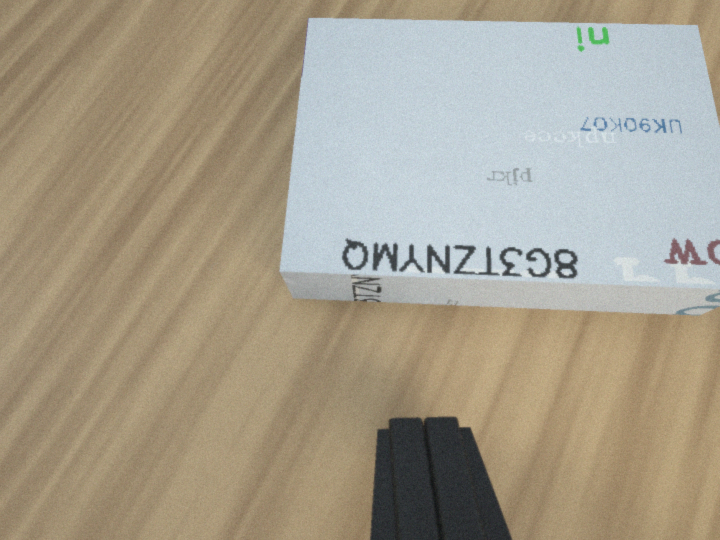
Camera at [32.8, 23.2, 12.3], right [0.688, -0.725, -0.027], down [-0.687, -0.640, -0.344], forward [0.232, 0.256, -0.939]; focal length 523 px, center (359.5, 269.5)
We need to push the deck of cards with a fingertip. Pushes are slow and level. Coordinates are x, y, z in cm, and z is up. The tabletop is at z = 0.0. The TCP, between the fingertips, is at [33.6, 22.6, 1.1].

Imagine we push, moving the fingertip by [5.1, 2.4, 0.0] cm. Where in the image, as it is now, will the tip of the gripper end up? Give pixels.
[487, 212]

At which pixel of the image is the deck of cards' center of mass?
[496, 161]

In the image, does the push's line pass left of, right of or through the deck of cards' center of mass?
Through it

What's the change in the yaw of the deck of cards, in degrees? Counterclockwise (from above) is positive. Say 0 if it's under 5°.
0

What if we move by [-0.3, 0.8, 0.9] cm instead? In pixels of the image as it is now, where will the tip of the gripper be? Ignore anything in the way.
[386, 432]

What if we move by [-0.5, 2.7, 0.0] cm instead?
[312, 379]

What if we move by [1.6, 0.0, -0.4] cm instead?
[468, 397]
